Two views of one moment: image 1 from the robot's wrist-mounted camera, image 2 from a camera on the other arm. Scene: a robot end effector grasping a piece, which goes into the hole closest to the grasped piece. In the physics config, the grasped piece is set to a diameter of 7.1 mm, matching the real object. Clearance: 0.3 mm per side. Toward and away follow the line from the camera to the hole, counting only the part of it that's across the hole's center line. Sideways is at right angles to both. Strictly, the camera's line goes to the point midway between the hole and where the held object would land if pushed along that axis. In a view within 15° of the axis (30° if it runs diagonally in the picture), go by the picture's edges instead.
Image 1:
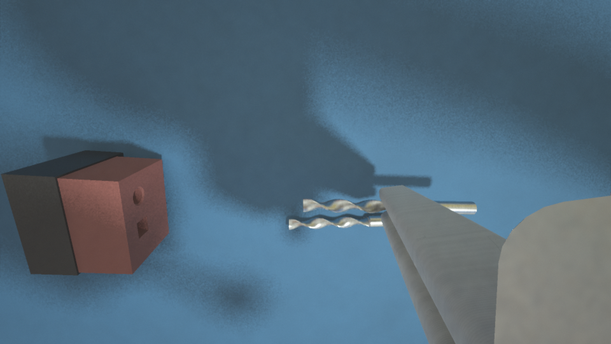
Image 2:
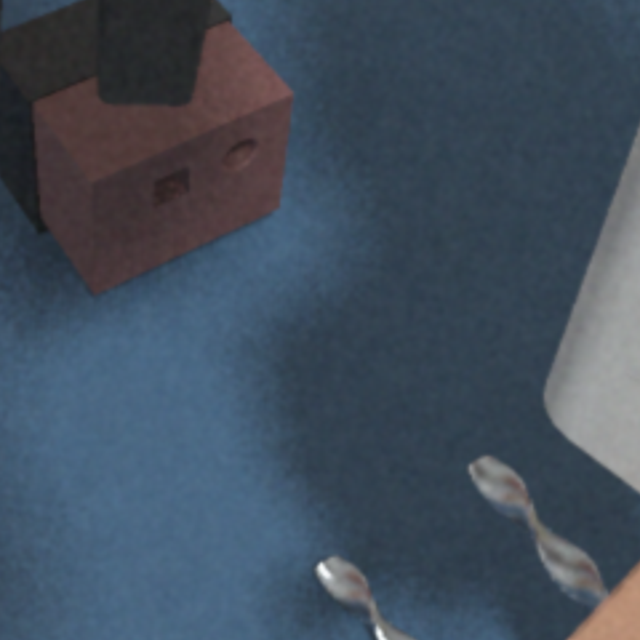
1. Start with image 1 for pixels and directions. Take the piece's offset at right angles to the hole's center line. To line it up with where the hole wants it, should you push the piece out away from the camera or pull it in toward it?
Pull in
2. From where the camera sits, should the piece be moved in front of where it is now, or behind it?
in front
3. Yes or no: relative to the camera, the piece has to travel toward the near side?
Yes
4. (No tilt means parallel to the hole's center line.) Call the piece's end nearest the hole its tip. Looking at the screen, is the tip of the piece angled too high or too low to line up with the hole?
Too low
